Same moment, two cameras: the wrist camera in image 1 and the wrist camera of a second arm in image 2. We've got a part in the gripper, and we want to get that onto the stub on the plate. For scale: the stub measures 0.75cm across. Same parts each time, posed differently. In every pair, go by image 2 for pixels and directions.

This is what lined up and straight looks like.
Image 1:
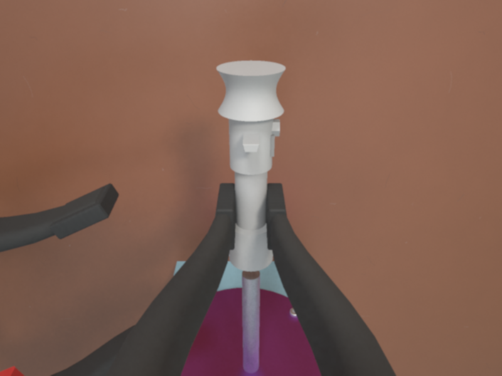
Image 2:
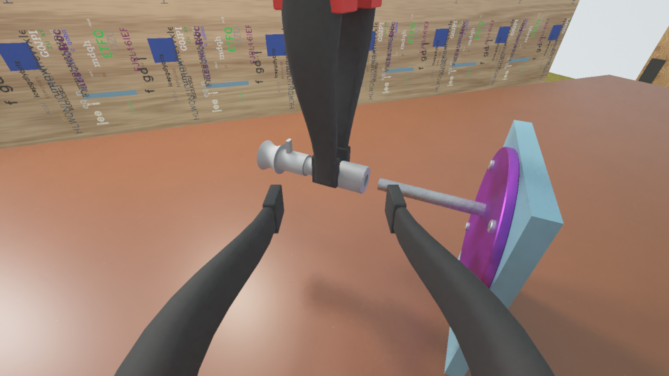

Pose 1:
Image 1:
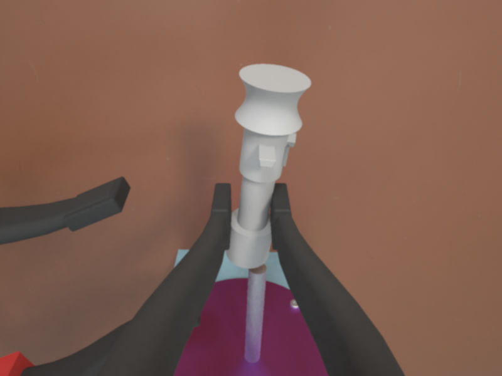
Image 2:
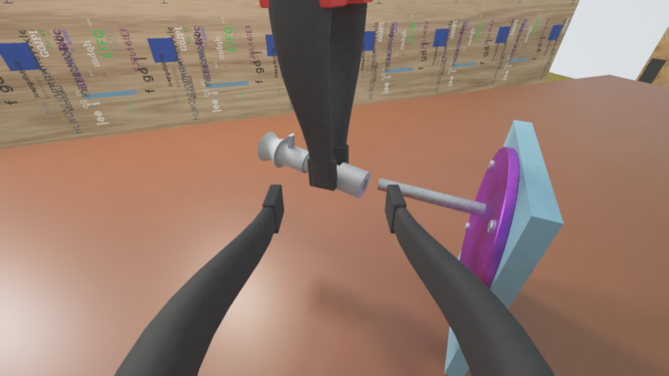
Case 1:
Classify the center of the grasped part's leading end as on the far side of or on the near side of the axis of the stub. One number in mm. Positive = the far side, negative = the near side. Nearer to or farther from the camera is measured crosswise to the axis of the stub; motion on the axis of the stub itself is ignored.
-3

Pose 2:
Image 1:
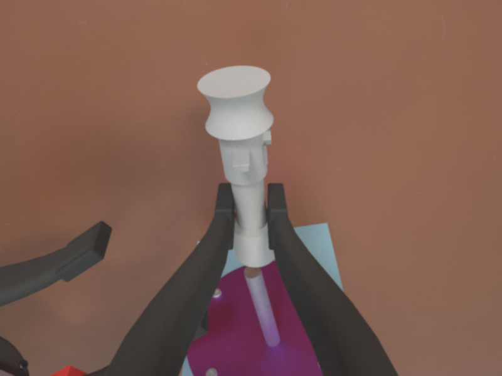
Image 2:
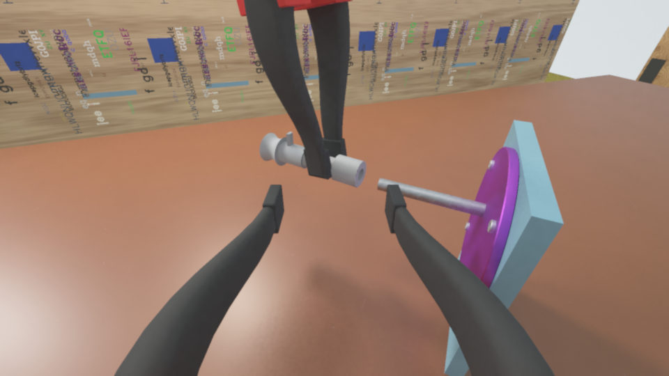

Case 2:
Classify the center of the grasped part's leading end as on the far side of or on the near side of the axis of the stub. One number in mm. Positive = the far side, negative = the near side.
+3
